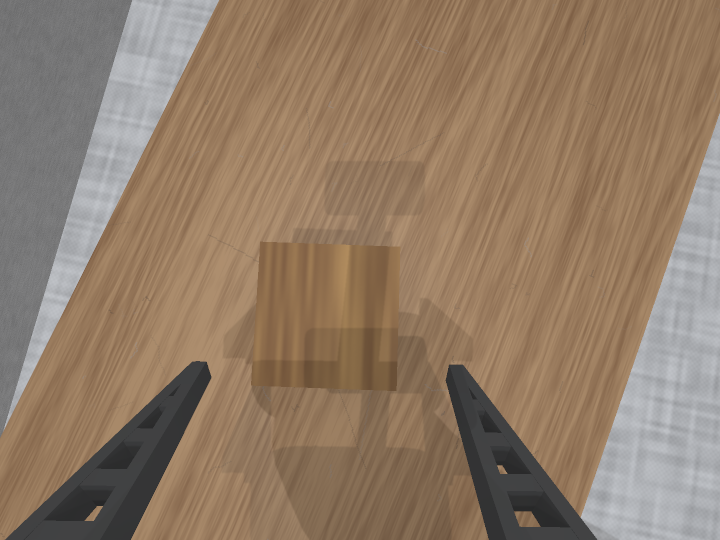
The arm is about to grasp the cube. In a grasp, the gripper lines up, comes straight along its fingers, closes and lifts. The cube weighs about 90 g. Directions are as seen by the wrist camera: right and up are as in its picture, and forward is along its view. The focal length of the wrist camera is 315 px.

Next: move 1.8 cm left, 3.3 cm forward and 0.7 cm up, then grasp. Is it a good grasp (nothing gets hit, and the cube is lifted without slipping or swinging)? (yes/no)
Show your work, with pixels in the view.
Open fingertips: (202, 328) and (382, 330)
Their height above the table: 3.5 cm
Way in: a finger hits the cube at (395, 382).
Answer: no

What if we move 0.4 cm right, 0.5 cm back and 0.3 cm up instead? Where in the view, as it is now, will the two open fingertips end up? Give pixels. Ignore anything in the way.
(216, 363) and (465, 366)

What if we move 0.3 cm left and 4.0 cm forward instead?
(244, 341) and (415, 343)

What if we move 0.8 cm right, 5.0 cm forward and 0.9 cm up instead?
(276, 317) and (435, 319)

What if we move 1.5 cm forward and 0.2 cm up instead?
(228, 350) and (436, 353)
